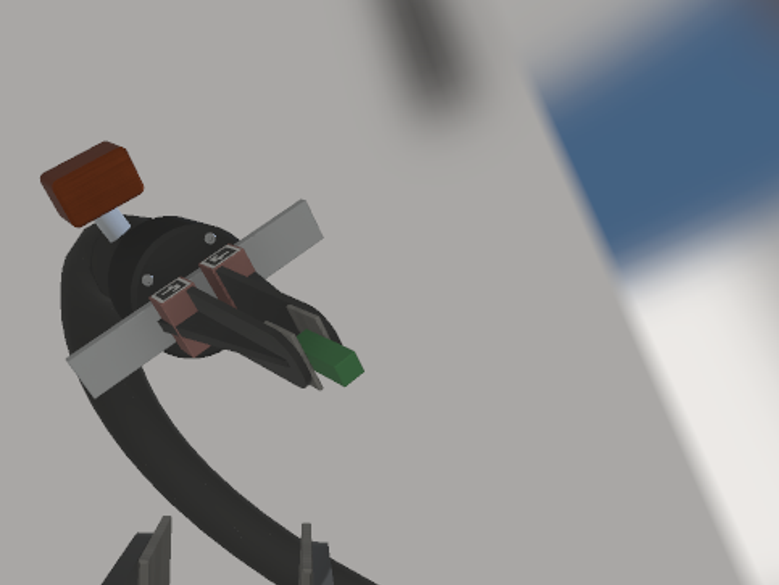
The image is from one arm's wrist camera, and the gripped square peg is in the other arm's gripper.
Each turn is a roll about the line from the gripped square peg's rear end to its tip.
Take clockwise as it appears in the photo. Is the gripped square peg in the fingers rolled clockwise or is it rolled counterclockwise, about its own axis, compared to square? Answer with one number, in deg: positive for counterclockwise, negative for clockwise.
1
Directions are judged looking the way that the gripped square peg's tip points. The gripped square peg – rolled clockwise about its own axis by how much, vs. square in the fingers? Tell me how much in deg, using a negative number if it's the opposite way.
1
